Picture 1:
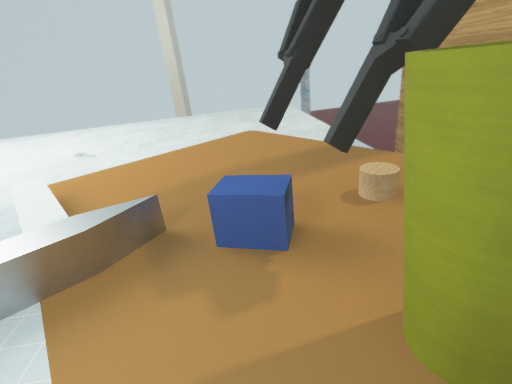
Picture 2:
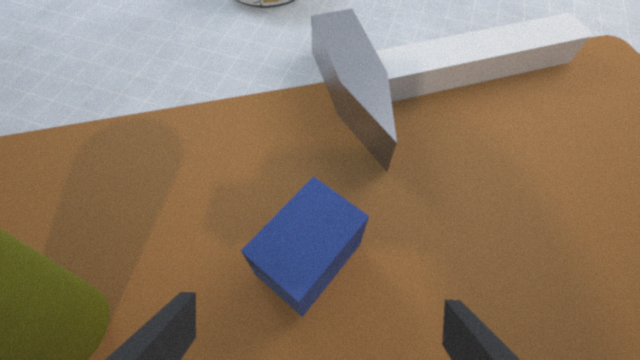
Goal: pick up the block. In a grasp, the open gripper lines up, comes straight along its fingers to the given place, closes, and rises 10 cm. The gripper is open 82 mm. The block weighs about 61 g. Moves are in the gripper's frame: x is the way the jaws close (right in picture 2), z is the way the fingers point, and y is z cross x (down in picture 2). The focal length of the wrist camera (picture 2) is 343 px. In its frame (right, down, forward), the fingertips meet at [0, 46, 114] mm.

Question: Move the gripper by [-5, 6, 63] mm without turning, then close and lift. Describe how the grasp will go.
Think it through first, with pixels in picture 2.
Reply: Open fingertips: [231, 268] and [389, 272]
Their height above the table: 10 mm
Way in: clear.
The fingers overlap it by 36 mm from their tips.
Width at the pads: 46 mm
Once gripped, the pads press on it about 10° from head-on.
Weight: about 61 g
Center of mass: [307, 247]
The pads can hold that.
Answer: It's held firmly, and lifts cleanly.
